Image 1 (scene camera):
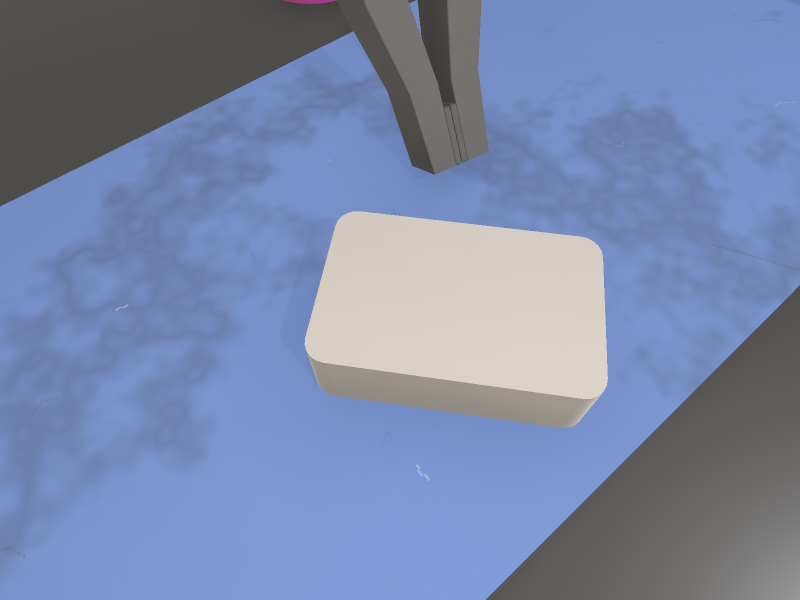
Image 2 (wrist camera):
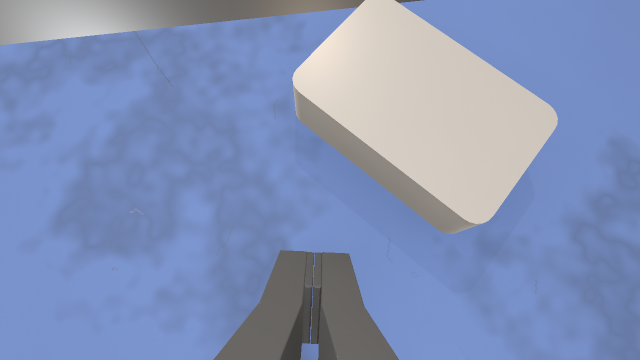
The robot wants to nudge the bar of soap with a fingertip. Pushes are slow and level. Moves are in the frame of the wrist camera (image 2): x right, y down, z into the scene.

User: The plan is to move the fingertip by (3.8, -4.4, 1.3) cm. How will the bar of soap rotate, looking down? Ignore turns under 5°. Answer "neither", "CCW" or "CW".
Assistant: CCW
